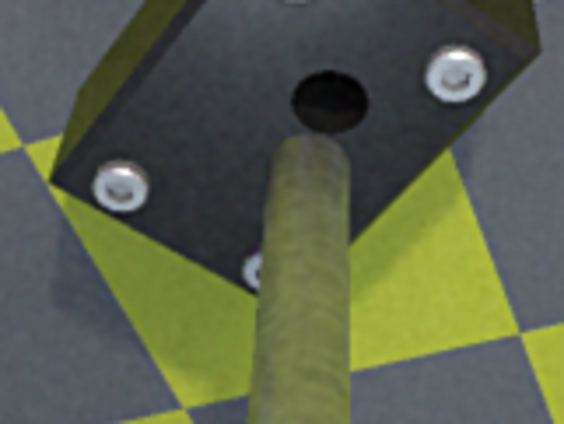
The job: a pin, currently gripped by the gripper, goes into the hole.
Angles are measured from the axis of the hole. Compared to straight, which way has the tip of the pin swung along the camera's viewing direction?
Away from the camera
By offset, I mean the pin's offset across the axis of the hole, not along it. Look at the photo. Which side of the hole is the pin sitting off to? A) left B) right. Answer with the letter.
A
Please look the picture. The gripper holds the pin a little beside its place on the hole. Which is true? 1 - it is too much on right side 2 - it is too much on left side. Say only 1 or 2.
2
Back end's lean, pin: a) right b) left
a
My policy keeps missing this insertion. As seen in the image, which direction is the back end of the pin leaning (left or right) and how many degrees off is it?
Right, 2 degrees
